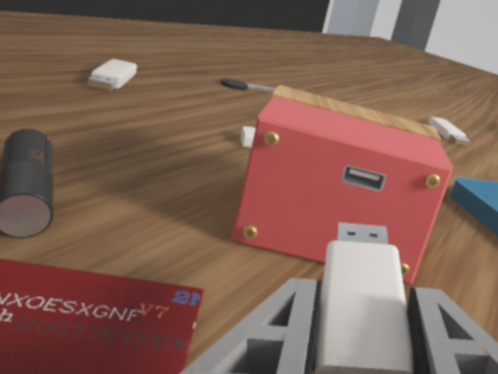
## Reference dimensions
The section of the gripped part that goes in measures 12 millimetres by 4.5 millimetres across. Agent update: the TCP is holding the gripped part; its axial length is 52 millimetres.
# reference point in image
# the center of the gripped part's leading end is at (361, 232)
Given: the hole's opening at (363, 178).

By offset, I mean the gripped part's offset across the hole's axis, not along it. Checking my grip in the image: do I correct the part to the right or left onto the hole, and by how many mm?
Right, 1 mm

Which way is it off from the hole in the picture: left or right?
Left

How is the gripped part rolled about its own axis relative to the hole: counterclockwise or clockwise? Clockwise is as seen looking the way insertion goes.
counterclockwise

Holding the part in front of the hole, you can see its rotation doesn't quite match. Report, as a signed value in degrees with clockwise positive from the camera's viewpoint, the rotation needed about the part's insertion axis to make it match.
+10 degrees

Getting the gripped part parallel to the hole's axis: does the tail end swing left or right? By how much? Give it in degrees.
0°

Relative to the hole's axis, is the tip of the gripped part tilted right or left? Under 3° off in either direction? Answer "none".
none

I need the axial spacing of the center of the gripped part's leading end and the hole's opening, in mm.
37

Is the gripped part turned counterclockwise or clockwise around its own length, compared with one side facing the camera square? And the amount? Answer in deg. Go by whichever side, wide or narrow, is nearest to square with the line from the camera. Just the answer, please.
6° clockwise

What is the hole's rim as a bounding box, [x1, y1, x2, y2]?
[342, 166, 384, 189]

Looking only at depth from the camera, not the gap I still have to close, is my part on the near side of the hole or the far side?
It's on the far side.

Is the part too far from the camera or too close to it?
Too far from the camera, by 1 mm.

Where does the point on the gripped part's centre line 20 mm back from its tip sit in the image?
(362, 274)

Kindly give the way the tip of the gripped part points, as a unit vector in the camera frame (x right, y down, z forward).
[0.00, -0.33, 0.94]

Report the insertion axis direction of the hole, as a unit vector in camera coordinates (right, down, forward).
[0.00, -0.33, 0.94]

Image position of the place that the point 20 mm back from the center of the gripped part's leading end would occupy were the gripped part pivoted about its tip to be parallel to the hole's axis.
(362, 274)

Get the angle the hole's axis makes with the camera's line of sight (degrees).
20

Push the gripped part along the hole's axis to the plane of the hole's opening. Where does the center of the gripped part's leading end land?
(360, 180)
